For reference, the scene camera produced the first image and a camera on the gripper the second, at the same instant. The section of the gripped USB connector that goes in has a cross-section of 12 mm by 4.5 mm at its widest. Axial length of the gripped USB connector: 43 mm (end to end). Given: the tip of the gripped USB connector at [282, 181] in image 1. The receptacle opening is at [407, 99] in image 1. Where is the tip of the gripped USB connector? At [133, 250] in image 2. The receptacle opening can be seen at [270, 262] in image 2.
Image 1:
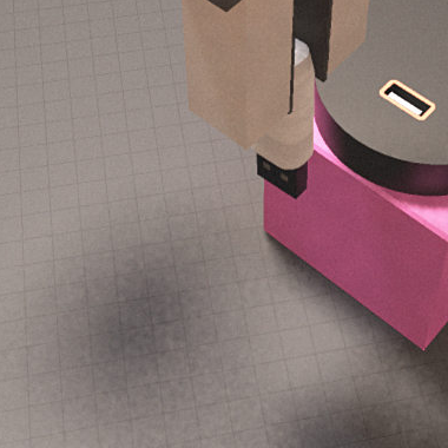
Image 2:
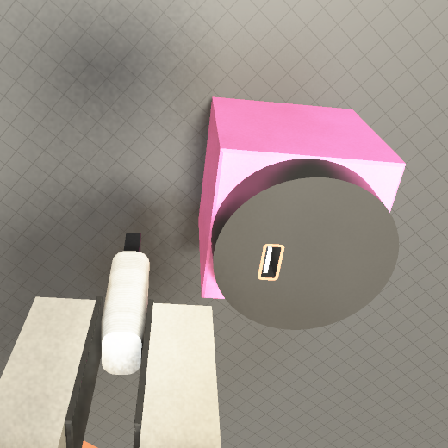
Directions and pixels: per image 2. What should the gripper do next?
Tilt the gripped USB connector's back end 3° left and 4° to the far side, pivoting on its leading end. Shift the gripped USB connector 43 mm right and 11 mm to the far side. Then push it straight in.
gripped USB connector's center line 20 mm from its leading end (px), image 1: [281, 123]
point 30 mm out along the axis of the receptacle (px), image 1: [419, 20]
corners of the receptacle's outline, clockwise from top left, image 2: [266, 246], [281, 247], [275, 278], [260, 277]
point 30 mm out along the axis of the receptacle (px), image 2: [288, 330]
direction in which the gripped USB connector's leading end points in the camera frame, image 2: [-0.07, -0.40, 0.91]
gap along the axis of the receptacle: 6 mm
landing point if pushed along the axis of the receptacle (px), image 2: [135, 239]
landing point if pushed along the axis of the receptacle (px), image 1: [281, 195]
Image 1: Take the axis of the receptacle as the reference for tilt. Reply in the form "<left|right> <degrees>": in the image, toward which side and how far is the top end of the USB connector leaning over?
left 2
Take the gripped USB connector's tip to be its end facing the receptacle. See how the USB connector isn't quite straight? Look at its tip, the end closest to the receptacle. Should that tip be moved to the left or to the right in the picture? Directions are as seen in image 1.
Left
